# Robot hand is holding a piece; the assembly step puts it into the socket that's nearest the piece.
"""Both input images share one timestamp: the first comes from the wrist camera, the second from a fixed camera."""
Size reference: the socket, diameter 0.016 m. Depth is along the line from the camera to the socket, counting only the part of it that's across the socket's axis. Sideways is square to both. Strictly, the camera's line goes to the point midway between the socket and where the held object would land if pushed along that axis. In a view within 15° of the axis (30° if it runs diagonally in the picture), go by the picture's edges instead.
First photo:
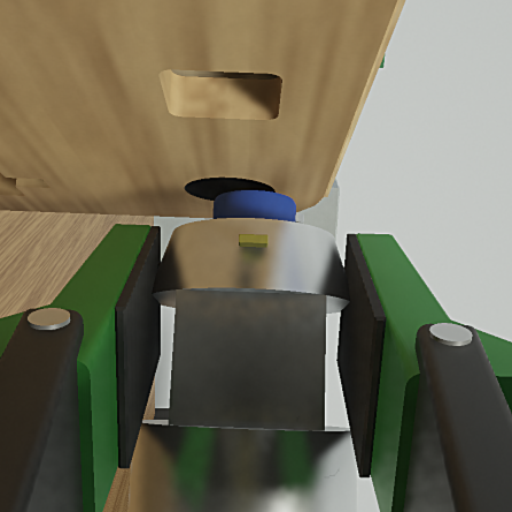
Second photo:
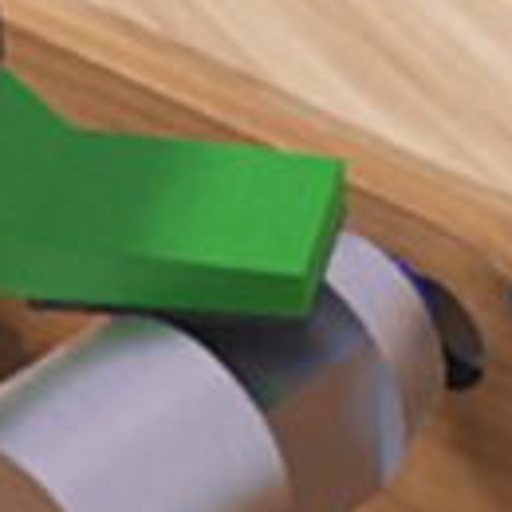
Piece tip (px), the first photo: x=254, y=201
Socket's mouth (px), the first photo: x=229, y=190
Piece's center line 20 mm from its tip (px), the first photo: x=250, y=319
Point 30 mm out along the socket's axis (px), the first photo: x=221, y=364
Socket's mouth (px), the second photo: x=435, y=332
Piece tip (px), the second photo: x=394, y=301
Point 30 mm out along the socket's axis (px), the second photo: x=263, y=453
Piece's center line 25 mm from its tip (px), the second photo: x=251, y=401
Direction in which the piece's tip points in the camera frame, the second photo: [0.68, -0.45, 0.58]
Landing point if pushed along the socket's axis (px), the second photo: x=410, y=291
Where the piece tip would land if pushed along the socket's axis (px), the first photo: x=255, y=185

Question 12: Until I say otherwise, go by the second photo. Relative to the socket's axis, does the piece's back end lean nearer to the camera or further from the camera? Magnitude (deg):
0°

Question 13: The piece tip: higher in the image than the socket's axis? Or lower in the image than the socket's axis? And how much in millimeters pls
5.8 mm higher
